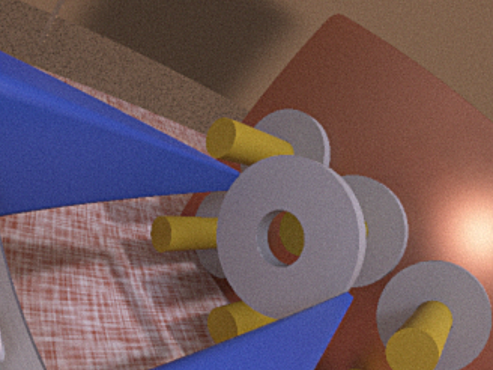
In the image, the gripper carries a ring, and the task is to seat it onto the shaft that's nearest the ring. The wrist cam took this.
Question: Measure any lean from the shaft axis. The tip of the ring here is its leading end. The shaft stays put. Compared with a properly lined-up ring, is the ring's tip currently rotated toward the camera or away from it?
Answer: The tip is rotated 2° away from the camera.

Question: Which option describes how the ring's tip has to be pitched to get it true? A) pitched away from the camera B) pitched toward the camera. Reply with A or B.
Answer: B

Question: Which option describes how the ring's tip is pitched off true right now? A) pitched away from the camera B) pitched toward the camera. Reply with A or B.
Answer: A

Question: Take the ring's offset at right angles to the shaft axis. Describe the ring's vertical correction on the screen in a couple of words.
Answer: Move it up

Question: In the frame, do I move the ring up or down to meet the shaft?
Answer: up

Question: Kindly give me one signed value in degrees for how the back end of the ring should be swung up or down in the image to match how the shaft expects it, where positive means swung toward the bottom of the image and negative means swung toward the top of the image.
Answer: -2°

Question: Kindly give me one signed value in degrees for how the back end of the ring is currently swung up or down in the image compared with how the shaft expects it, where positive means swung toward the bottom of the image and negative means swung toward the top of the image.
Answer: +2°

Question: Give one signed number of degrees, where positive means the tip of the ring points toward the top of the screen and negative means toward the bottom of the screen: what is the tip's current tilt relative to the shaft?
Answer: 2
